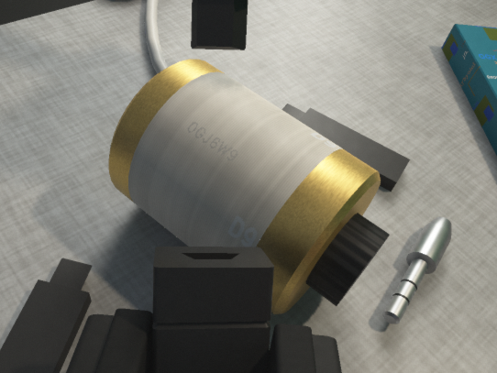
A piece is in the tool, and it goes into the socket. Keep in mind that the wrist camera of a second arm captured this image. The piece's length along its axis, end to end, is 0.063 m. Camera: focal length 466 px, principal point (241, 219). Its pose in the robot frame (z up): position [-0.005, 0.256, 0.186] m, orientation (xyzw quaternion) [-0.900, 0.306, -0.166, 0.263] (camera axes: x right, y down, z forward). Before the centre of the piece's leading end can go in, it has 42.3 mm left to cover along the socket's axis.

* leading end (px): (216, 48)
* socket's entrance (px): (211, 256)
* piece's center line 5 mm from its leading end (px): (217, 20)
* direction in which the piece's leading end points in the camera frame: [-0.05, 0.98, 0.20]
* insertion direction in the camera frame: [-0.05, 0.98, 0.19]
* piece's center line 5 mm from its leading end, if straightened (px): (217, 20)
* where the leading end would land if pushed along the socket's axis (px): (209, 258)
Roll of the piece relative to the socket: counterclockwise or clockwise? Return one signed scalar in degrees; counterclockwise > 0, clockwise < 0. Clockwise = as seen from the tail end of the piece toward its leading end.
-17
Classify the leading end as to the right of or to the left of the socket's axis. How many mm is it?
0.6 mm left
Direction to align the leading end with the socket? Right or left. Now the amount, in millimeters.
0.6 mm right
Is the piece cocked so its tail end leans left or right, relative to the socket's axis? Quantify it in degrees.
0°
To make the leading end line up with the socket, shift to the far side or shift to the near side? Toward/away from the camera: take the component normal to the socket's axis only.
far side
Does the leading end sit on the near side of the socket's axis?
yes
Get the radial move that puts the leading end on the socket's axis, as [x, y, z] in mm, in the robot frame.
[1.5, 0.8, -1.4]
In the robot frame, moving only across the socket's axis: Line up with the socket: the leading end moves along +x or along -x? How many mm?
1.5 mm +x
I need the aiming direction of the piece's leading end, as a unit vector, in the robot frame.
[-0.40, -0.56, -0.73]
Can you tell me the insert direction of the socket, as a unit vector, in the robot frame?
[-0.40, -0.56, -0.73]
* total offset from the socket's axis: 2.2 mm
